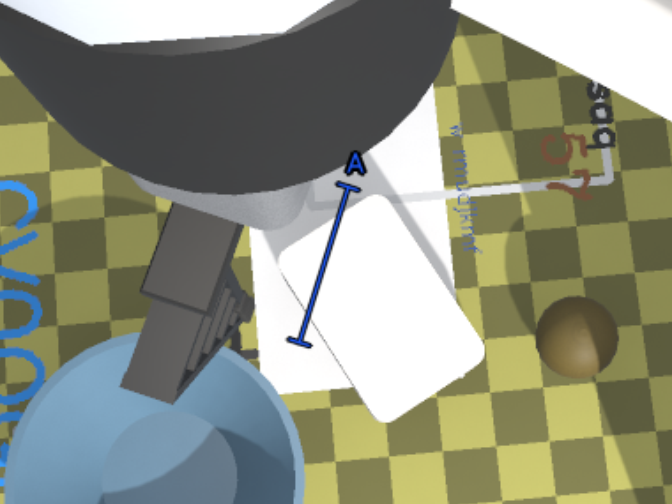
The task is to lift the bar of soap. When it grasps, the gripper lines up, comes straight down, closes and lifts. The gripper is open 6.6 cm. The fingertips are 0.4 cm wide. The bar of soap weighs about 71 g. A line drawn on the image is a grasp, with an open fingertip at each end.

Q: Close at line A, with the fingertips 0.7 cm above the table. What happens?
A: It slips out as the fingers close.
